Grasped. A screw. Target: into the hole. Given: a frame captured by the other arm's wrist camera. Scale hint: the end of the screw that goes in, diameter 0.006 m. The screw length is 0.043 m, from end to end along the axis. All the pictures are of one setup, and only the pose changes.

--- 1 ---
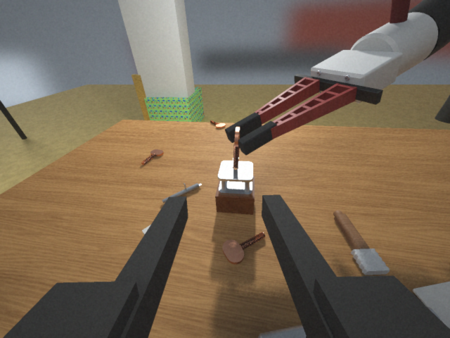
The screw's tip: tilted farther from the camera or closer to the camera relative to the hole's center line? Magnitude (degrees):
Closer, 1°
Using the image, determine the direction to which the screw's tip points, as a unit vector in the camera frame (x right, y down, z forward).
[-0.01, 0.82, 0.57]

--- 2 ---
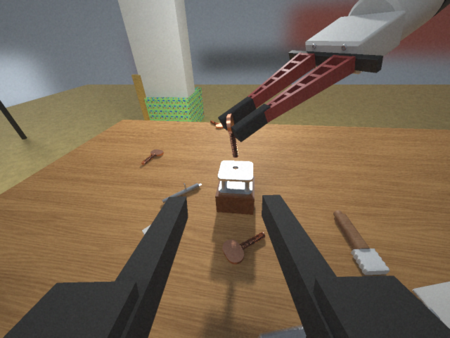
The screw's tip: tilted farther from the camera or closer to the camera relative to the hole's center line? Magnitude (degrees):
Closer, 6°
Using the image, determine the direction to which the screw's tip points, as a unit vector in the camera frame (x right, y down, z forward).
[0.17, 0.86, 0.48]

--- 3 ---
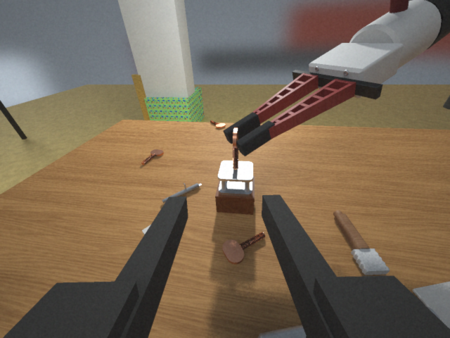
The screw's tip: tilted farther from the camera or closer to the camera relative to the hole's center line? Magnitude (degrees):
0°
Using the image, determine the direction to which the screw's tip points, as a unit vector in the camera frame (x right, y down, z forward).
[0.03, 0.81, 0.58]

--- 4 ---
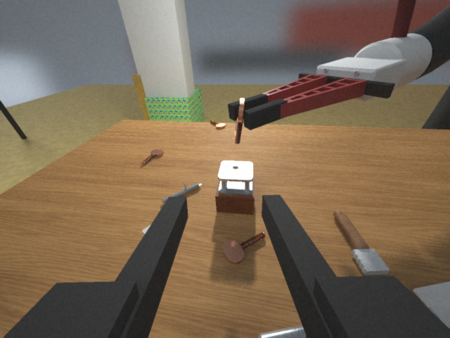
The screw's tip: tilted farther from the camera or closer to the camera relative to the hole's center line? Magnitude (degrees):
Farther, 12°
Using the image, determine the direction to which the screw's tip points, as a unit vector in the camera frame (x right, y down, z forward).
[-0.05, 0.67, 0.74]

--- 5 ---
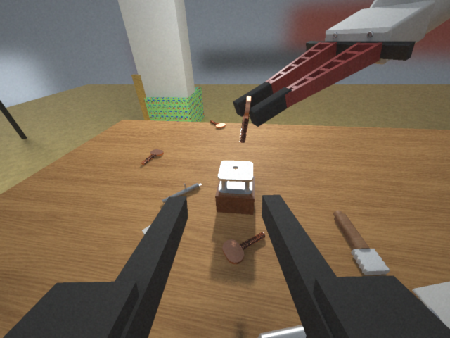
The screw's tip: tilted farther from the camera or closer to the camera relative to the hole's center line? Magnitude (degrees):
Farther, 5°
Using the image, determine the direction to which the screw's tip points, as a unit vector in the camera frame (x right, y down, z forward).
[-0.07, 0.75, 0.66]

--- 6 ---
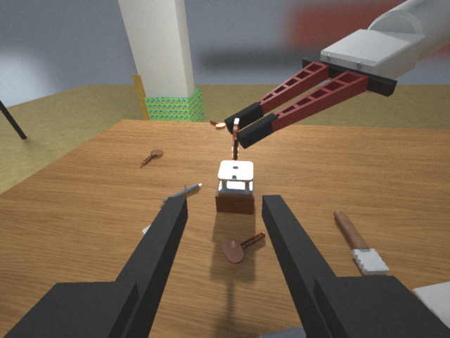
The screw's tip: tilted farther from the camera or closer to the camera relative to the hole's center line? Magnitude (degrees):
Farther, 5°
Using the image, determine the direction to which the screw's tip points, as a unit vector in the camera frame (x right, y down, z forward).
[-0.01, 0.76, 0.65]
